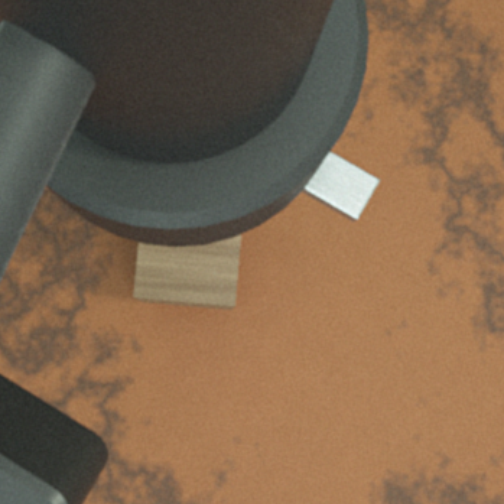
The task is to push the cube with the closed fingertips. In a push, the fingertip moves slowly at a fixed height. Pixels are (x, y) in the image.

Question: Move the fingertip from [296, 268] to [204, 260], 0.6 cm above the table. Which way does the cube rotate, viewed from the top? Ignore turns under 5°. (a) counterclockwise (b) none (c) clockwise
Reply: b
